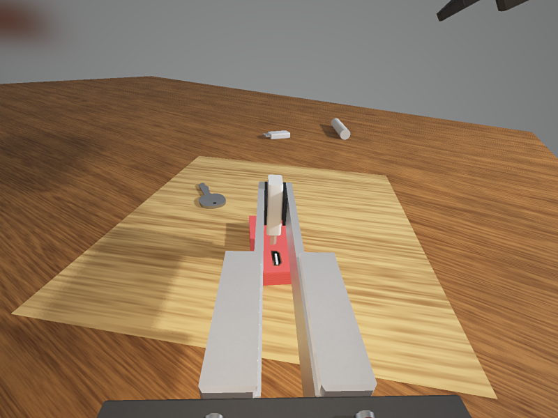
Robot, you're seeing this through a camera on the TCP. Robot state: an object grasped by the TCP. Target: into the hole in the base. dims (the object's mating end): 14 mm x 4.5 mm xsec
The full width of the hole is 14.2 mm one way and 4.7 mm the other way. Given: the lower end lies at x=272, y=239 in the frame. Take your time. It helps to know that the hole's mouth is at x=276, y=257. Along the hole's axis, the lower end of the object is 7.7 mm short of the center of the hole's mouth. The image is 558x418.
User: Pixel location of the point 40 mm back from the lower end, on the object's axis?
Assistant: x=275, y=187

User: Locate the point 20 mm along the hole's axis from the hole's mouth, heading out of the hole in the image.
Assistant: x=278, y=234

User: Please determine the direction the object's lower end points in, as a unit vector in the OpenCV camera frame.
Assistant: [-0.05, 0.87, 0.48]

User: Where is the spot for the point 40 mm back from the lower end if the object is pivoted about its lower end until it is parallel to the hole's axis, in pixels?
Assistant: x=275, y=188

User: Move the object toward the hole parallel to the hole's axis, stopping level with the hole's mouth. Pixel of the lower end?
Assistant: x=272, y=247

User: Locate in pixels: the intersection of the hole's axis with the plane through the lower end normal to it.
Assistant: x=277, y=249

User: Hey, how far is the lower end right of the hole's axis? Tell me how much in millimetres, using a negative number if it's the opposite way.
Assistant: -3.3

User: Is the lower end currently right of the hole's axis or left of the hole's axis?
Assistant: left

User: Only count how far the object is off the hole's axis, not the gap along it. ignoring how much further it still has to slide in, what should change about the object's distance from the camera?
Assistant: make it closer

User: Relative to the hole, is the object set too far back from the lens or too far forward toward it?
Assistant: Too far back from the lens, 10.6 mm.
